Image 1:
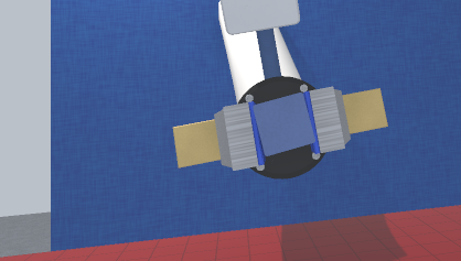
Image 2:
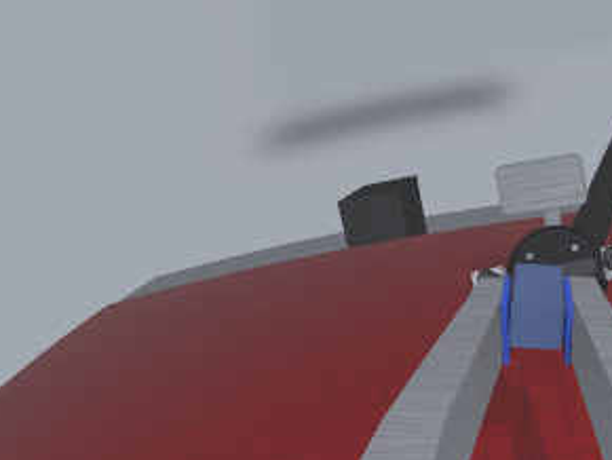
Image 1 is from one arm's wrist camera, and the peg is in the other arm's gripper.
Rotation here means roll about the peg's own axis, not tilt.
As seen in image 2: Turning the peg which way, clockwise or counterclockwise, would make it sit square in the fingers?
counterclockwise
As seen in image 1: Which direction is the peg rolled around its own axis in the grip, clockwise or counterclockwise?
counterclockwise
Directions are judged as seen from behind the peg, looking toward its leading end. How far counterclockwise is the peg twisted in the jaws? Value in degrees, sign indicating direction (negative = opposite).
-5
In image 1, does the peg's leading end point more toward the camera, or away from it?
toward
